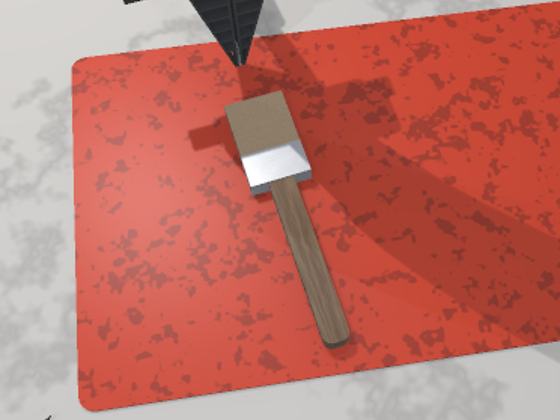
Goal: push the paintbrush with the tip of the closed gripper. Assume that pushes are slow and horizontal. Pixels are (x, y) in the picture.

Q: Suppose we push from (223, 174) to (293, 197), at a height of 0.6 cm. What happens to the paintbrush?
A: It slides along with almost no turn.
